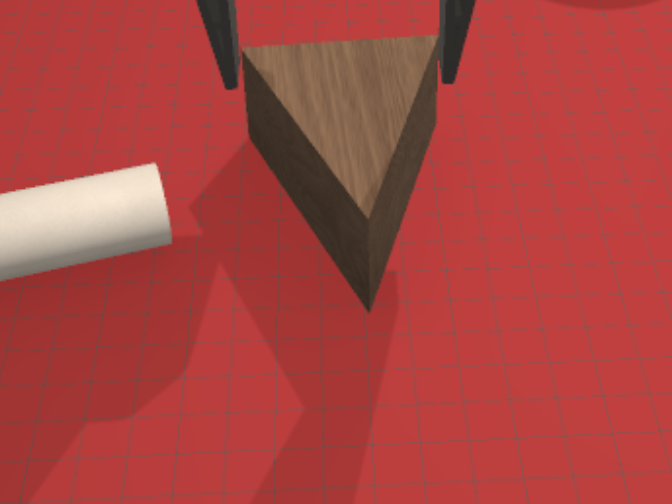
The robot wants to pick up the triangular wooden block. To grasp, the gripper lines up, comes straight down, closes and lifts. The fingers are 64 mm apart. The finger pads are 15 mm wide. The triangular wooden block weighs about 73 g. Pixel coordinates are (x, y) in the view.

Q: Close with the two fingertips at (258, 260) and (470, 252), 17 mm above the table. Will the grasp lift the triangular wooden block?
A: Yes
